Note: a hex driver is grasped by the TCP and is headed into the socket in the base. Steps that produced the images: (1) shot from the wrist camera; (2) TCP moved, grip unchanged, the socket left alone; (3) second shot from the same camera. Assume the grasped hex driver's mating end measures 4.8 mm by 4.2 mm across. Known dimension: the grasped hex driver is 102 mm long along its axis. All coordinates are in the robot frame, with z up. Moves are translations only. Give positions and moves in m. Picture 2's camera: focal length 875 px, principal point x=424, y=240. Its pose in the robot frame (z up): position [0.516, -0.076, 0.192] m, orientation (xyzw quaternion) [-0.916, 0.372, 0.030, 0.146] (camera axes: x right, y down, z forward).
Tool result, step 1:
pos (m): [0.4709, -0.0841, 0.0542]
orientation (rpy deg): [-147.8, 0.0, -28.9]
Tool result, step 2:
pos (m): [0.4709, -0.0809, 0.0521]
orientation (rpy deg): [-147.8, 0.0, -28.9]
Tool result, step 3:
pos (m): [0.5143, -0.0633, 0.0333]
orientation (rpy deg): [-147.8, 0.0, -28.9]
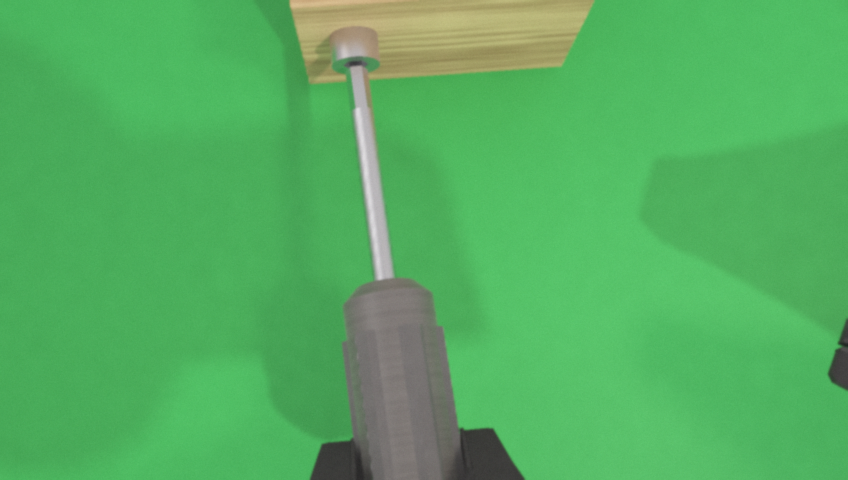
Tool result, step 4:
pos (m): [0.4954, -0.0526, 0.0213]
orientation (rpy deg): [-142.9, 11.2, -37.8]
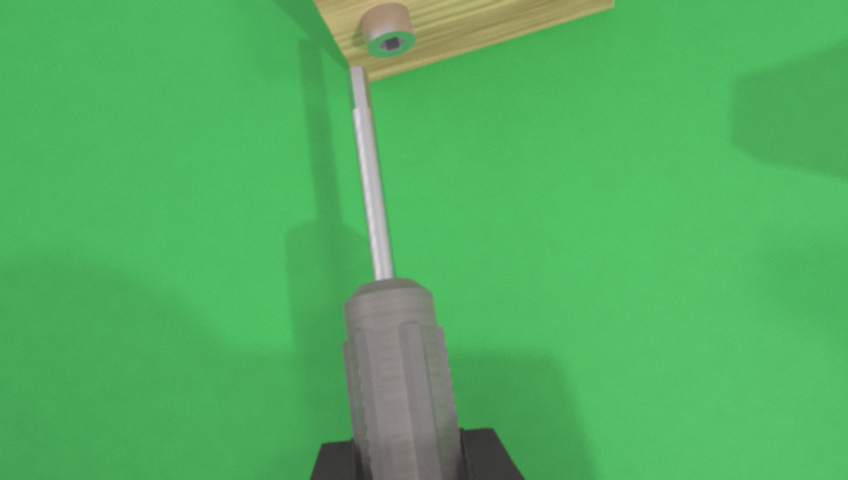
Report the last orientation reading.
[-142.9, 11.2, -37.8]
